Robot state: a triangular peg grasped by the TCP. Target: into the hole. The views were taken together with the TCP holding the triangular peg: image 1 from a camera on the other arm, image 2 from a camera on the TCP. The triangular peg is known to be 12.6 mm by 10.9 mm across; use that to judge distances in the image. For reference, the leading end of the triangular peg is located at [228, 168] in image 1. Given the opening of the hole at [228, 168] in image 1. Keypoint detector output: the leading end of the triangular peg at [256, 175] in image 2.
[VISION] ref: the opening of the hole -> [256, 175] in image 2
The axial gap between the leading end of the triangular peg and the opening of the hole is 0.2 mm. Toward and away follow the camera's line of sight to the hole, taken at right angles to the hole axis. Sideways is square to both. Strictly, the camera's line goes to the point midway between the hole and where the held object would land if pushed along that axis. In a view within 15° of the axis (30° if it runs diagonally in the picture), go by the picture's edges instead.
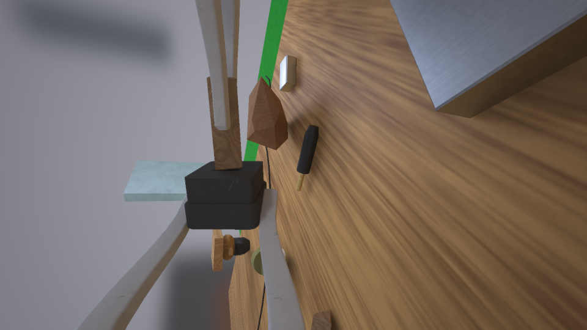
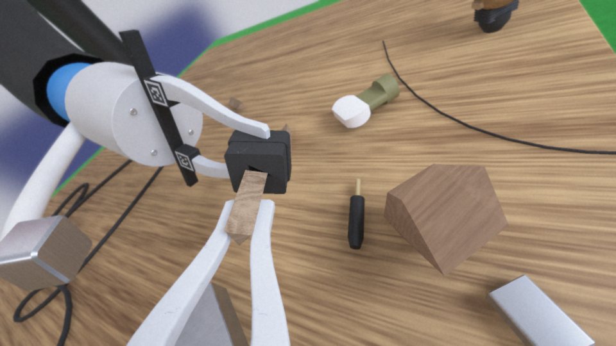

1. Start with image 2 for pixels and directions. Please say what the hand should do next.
Turn the triangular peg 21.3° clockwise, as seen from its tail end. Then push it straight in.
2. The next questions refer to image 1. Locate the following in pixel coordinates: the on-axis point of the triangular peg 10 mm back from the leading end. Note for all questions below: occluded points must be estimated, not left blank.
[227, 148]
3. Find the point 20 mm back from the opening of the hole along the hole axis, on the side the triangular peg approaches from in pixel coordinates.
[225, 127]
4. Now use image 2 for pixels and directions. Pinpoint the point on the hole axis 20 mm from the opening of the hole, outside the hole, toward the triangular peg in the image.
[249, 200]
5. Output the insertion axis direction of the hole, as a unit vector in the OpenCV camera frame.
[0.03, -0.64, 0.76]
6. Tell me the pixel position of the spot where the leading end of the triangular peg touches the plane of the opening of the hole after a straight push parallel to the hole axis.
[256, 175]
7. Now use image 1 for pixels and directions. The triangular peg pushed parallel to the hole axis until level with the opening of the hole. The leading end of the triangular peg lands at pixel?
[228, 168]
